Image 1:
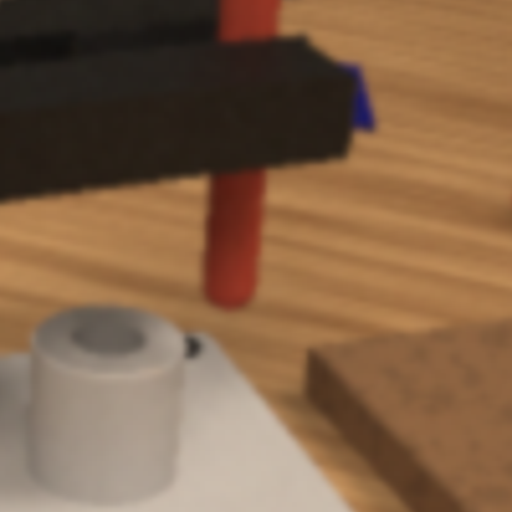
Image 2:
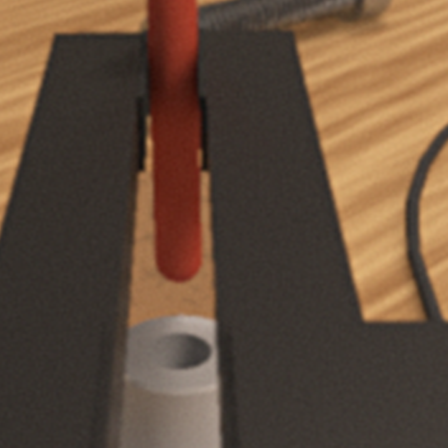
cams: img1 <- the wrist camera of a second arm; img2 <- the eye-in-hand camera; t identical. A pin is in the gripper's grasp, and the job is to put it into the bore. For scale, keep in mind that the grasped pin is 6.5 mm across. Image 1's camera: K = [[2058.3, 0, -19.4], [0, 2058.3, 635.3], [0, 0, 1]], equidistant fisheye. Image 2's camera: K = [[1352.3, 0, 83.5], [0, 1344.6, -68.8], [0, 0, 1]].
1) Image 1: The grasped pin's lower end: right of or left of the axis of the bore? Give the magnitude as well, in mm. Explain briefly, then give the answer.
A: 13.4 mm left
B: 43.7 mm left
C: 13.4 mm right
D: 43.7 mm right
Tip at [227, 307], bore at [109, 338]
Gap along the axis ≈ 1.6 mm
Pushed straight in, it lands at [226, 320]
Its miss has a component of 115.8 px right
Scale that way ≈ 8.63 px/mm
Offset = 115.8 / 8.63 = 13.4 mm
Answer: C
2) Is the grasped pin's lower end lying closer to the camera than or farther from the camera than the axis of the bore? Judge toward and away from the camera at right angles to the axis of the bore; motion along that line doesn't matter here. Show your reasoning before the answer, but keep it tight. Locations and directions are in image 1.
Image 1: tip at [227, 307], bore at [109, 338]
Image 2: tip at [179, 279], bore at [179, 350]
Let g be the gap along the axis, d the offset away from image 1's camera, and s the offset to the right in image 1
s ≈ 13.4 mm
In image 1 it looks 4.4 mm out along the axis: 0.88 g + 0.47 d - 0.02 s = 4.4
In image 2 it looks 0.3 mm across the axis (right is positive): -0.89 d + 0.46 s = 0.3
Solving: g = 1.8 mm, d = 6.6 mm
Answer: Farther
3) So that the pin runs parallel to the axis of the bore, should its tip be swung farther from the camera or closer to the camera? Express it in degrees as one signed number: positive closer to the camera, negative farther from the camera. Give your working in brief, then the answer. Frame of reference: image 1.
If it were straight, the pin would be seen about 63° from end-on
It's seen about 63° from end-on
Its upper end leans 63 - 63 = 0°
Answer: 0
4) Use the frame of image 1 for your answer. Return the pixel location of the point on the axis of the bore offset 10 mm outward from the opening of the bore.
[112, 260]
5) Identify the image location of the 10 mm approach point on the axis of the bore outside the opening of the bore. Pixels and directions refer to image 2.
[177, 280]
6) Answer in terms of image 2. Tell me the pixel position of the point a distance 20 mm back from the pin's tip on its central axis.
[175, 145]
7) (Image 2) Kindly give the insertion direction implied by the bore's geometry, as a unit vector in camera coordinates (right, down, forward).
[0.04, 0.97, 0.25]
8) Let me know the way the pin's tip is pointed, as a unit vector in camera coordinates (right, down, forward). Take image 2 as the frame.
[0.04, 0.97, 0.25]
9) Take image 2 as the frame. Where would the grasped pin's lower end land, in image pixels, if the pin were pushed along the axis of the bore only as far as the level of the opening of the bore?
[179, 290]
